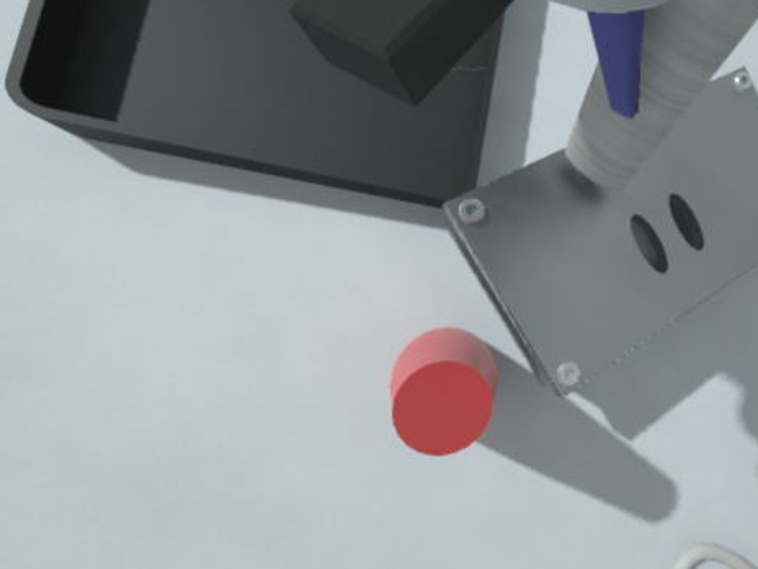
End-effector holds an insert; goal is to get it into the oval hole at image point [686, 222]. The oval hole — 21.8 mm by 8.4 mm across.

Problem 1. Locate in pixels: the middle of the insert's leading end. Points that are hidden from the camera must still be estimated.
[594, 169]
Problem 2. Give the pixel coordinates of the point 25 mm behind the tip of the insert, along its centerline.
[617, 129]
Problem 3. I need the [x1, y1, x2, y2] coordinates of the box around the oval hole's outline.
[668, 193, 704, 250]
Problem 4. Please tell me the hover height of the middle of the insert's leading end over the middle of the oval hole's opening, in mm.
8
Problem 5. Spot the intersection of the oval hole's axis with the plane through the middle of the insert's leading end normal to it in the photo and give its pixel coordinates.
[697, 217]
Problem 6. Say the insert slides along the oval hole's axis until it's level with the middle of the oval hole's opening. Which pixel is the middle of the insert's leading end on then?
[587, 177]
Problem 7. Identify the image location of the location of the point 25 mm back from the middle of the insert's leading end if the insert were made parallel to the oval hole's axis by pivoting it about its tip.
[623, 139]
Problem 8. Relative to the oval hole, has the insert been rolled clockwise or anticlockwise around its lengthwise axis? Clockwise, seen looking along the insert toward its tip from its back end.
Anticlockwise
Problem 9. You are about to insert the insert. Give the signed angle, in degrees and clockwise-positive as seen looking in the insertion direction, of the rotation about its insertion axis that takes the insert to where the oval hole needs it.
+26°
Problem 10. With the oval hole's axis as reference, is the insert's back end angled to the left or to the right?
Left
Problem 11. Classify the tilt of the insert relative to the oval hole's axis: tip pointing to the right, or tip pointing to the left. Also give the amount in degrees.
4° right
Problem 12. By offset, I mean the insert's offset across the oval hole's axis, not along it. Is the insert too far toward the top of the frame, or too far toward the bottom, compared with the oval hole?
Too far toward the top
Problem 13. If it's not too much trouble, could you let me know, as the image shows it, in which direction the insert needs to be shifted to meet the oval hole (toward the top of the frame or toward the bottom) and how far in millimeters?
Toward the bottom of the frame, 11 mm
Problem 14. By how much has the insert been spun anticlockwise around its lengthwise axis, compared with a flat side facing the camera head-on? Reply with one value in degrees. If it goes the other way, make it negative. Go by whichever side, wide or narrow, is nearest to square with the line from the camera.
-5
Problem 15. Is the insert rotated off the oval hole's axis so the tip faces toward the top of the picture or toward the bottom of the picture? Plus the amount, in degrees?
5° down
